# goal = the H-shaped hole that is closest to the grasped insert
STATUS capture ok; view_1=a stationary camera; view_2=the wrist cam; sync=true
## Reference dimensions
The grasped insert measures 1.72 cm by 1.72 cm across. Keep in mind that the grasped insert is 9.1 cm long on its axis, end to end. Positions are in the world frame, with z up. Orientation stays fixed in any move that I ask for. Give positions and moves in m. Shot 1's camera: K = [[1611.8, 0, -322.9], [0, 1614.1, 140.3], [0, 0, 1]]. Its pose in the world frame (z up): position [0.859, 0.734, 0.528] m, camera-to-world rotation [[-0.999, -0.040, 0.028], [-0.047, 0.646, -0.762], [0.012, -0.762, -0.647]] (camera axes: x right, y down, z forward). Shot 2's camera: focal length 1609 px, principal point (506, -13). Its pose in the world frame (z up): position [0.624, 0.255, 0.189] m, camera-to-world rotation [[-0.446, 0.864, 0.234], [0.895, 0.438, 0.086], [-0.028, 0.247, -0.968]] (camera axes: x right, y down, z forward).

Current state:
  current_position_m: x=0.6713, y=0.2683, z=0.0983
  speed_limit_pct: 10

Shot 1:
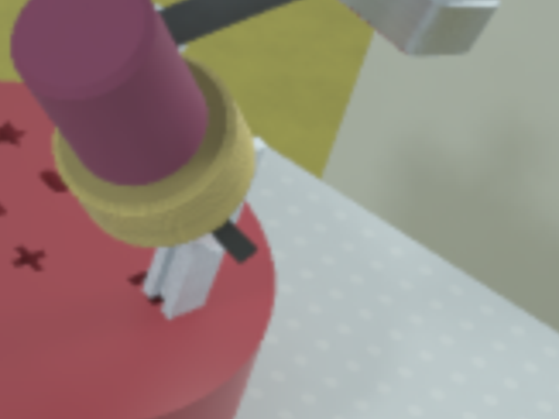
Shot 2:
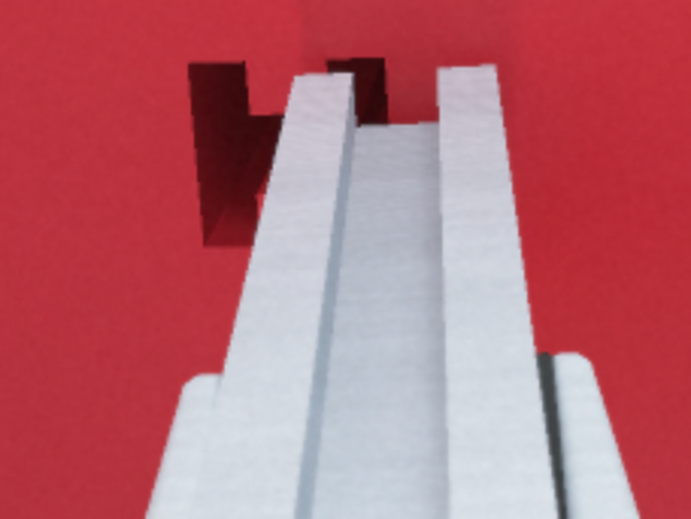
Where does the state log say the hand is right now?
x=0.6713, y=0.2683, z=0.0983
